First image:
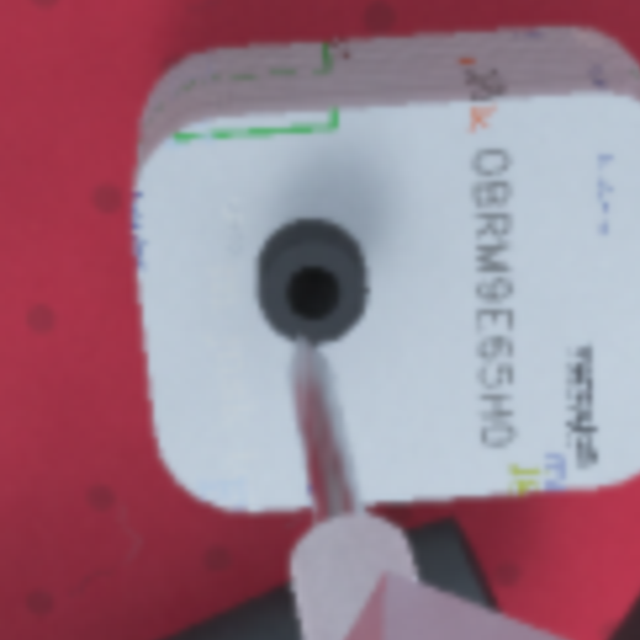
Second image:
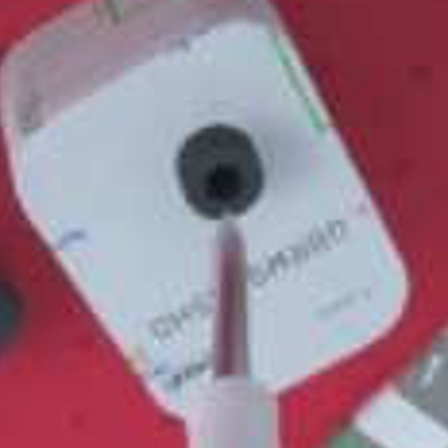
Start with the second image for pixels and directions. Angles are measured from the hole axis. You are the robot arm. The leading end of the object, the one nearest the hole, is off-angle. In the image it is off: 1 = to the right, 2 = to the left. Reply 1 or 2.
1
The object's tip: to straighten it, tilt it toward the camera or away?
Away, by 6.6°.
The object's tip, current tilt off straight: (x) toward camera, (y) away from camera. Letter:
x
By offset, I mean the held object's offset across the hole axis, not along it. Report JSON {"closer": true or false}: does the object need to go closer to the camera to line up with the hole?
{"closer": false}
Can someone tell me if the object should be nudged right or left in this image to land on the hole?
It should be nudged right.
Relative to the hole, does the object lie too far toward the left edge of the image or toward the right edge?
It lies too far toward the left edge.
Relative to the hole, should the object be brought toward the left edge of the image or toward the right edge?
It should be brought toward the right edge.
